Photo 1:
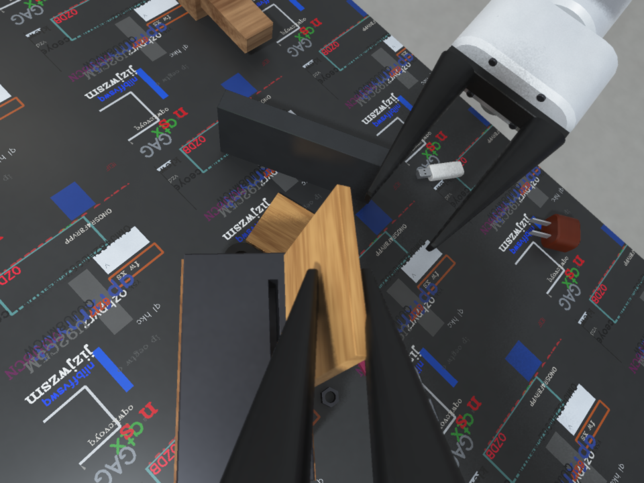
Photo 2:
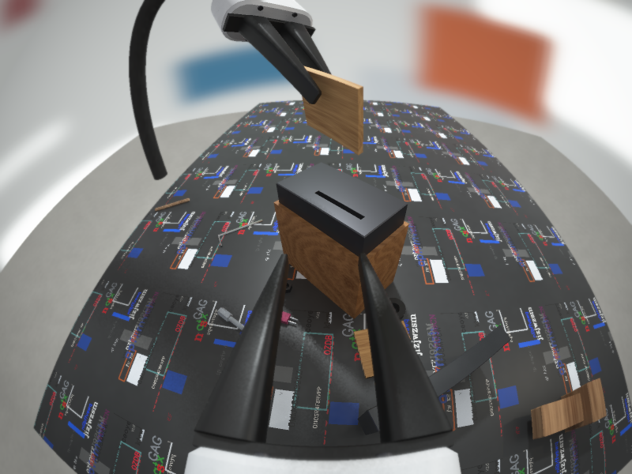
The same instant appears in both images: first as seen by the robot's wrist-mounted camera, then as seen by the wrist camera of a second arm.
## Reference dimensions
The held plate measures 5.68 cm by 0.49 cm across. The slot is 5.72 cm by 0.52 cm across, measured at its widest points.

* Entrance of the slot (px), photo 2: (338, 203)
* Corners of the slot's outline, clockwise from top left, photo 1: (268, 279), (277, 279), (281, 388), (271, 388)
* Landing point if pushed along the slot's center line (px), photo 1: (278, 338)
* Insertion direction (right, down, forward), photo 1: [-0.17, 0.33, 0.93]
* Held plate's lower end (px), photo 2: (333, 137)
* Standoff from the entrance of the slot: 63 mm
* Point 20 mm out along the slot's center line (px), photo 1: (278, 326)
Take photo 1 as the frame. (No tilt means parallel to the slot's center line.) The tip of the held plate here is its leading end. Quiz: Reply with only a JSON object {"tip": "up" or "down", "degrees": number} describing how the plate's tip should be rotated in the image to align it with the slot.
{"tip": "up", "degrees": 10.7}
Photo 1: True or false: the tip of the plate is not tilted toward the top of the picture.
True
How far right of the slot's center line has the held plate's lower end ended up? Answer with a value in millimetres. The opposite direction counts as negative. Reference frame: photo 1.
2
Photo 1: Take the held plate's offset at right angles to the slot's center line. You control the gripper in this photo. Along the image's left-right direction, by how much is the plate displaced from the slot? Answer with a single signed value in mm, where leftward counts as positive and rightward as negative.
-2 mm
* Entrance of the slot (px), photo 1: (274, 331)
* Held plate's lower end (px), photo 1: (291, 319)
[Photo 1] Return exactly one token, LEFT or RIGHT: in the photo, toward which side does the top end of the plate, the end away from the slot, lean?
RIGHT
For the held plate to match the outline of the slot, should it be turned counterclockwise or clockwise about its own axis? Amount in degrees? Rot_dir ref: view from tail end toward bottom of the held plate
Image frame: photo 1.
3.1° counterclockwise
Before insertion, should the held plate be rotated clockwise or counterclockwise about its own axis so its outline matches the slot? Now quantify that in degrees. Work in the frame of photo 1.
3.1° counterclockwise
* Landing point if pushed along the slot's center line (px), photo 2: (333, 202)
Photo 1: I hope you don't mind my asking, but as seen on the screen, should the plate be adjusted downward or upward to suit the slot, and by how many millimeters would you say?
Upward, 4 mm
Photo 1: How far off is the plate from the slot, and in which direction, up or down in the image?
4 mm down
